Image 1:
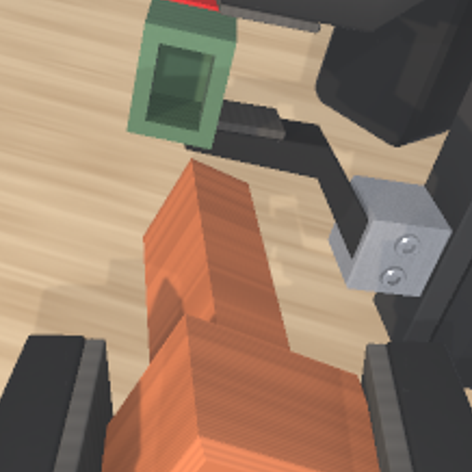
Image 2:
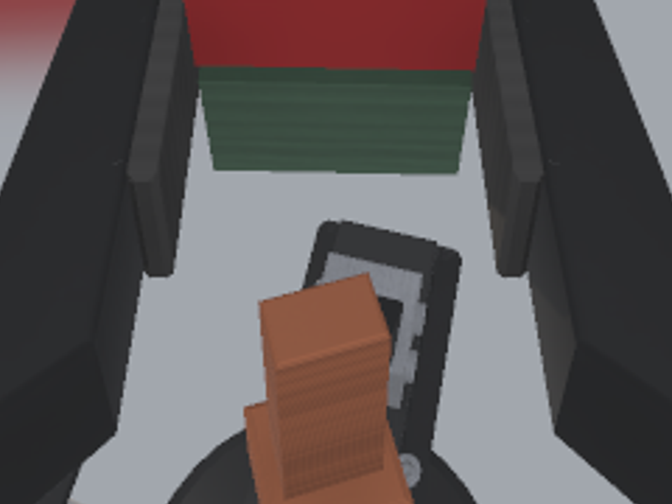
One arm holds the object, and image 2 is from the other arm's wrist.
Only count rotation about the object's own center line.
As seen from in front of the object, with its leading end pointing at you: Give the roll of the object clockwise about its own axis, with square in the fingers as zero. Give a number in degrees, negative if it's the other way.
-30.0
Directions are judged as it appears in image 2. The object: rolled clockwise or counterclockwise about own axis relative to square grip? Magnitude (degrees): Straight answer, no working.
counterclockwise, 30.0°
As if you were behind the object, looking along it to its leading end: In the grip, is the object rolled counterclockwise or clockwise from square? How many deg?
clockwise, 30.0°
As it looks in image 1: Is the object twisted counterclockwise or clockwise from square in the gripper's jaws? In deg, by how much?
clockwise, 30.0°
